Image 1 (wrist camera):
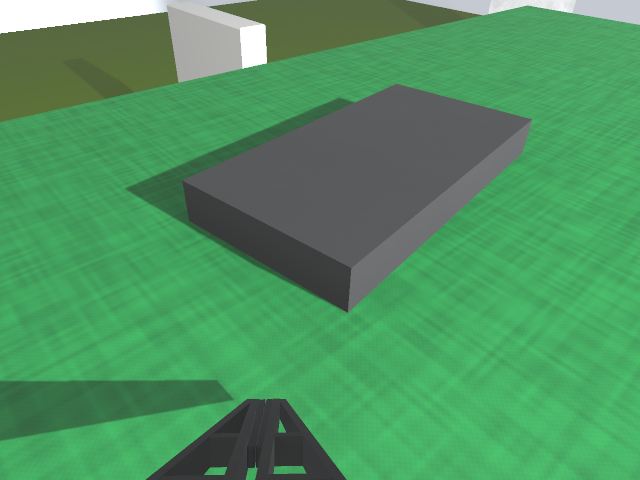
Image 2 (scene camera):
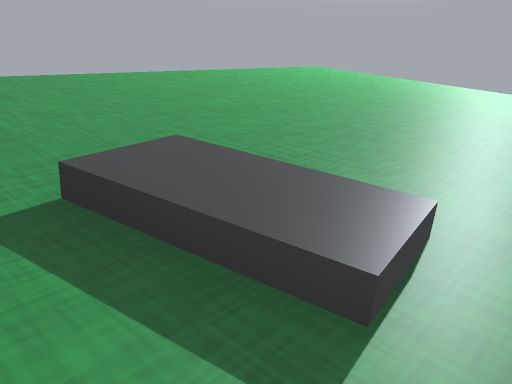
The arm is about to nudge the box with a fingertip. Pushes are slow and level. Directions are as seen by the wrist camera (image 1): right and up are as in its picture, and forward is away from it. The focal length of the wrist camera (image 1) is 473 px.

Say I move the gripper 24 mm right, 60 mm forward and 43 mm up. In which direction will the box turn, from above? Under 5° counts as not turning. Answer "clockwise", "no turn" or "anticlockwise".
no turn
